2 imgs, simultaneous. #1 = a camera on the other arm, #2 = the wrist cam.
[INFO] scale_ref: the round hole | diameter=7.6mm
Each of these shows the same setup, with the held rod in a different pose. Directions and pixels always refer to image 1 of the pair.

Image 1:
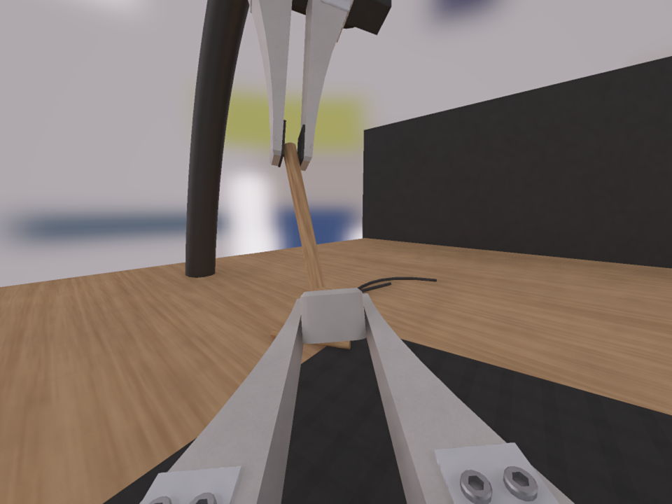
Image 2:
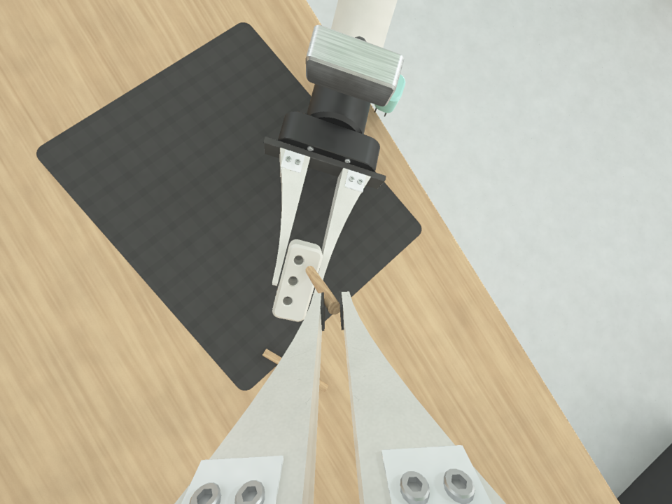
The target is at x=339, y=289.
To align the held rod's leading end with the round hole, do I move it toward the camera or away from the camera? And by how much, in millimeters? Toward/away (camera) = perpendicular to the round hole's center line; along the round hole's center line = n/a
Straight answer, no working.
toward, 5.2 mm

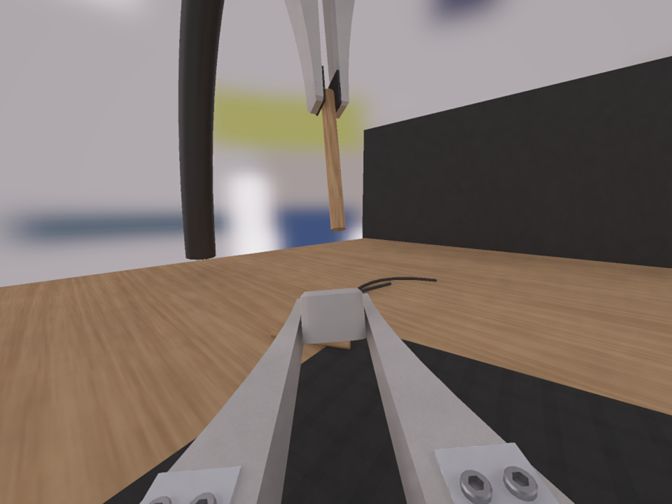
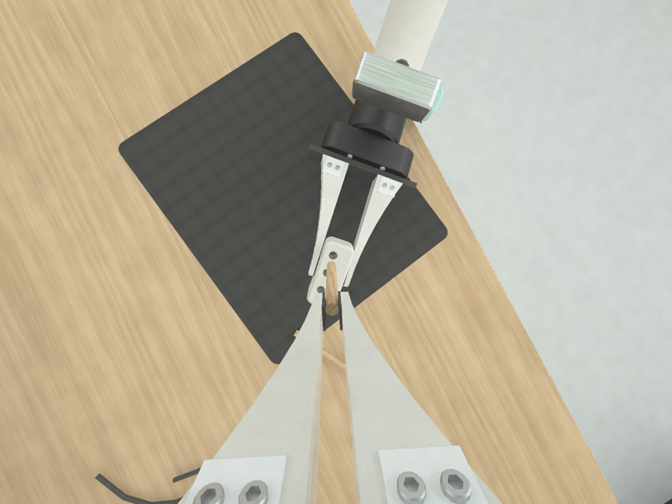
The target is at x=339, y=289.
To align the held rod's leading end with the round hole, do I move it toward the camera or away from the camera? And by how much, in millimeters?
0.0 mm

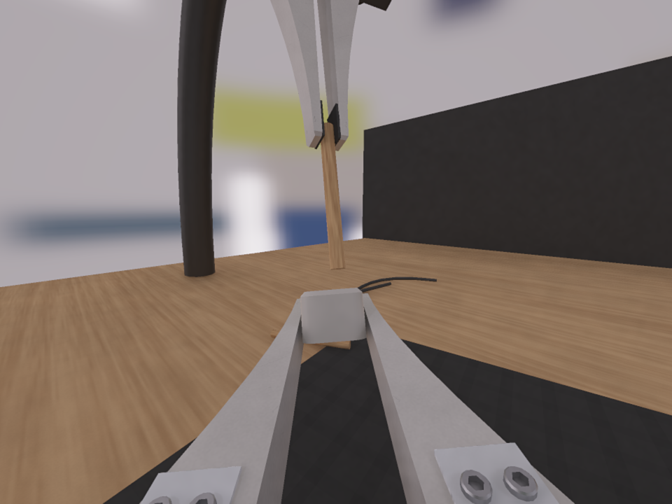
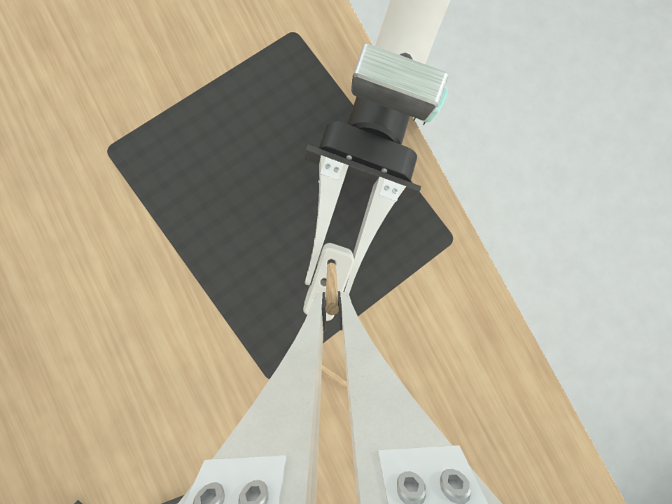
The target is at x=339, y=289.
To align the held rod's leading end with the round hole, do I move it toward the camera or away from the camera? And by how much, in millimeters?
0.0 mm

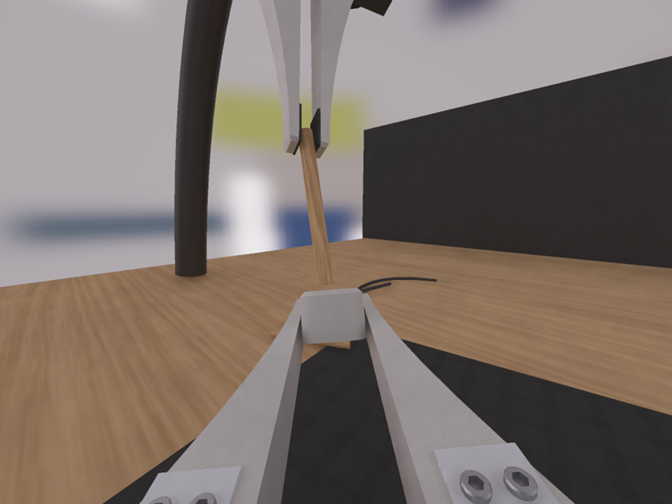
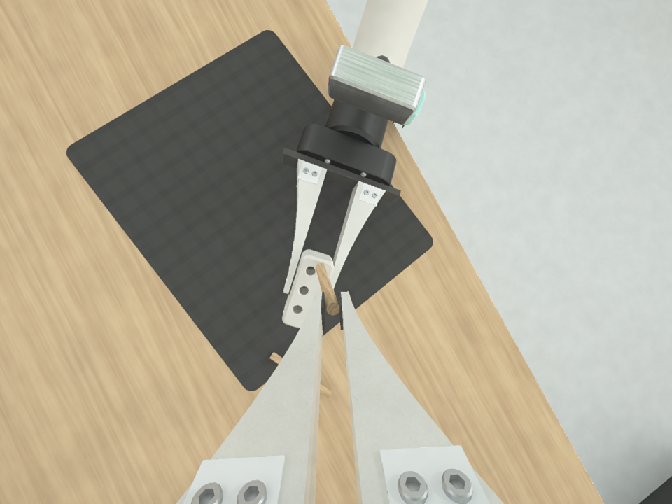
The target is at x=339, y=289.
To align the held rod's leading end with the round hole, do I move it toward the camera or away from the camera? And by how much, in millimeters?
away, 6.2 mm

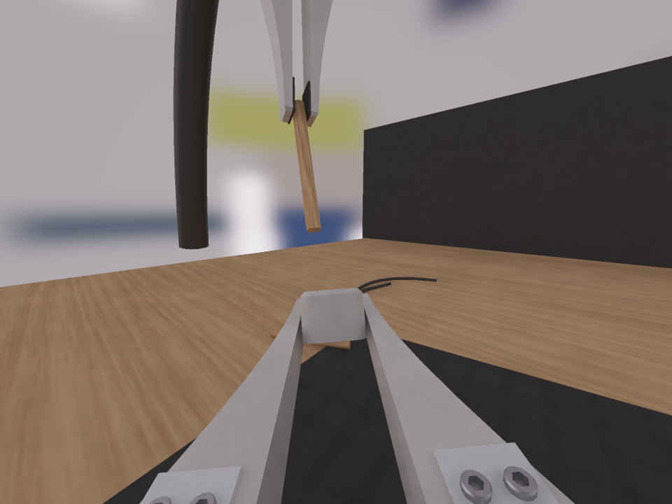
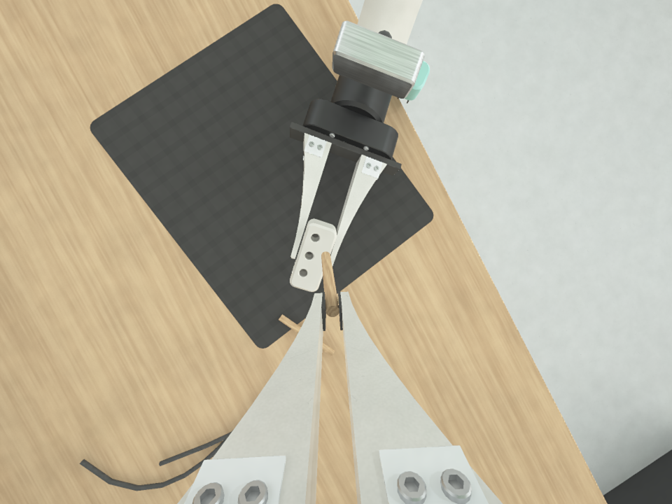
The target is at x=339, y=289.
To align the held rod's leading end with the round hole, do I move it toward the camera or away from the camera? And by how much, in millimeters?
toward, 3.3 mm

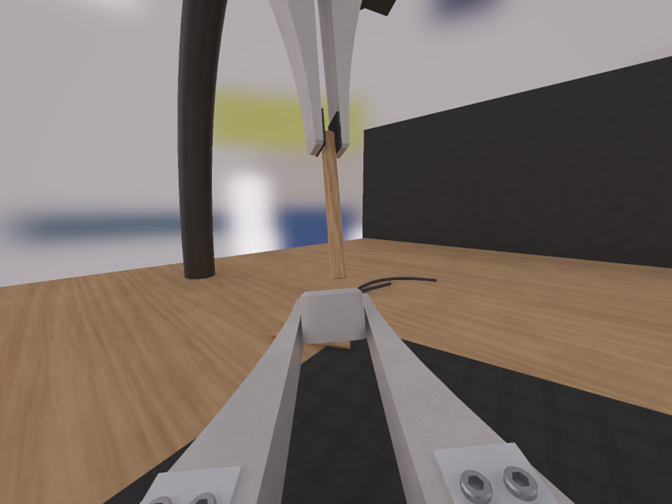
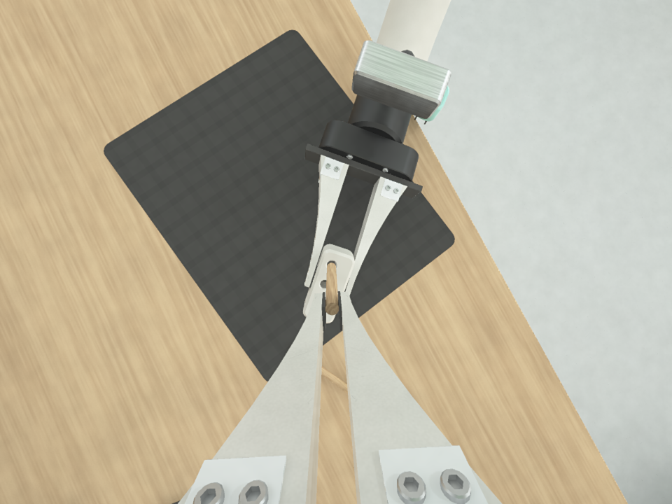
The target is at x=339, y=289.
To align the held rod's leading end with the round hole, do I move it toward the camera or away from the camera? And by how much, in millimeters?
0.0 mm
